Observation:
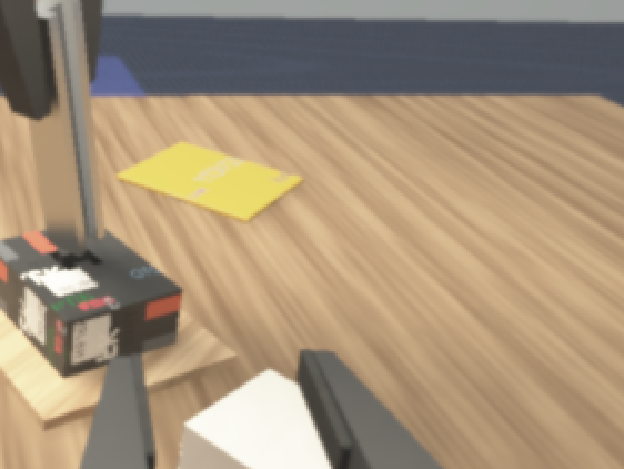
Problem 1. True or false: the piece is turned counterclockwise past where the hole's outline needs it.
True

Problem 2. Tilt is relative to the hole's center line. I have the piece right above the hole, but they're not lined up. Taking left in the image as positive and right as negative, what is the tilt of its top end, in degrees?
8°

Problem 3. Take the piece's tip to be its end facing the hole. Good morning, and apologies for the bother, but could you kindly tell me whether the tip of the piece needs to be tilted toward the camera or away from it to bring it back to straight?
Toward

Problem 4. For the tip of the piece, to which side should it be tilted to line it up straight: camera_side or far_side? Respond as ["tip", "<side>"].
["tip", "camera_side"]
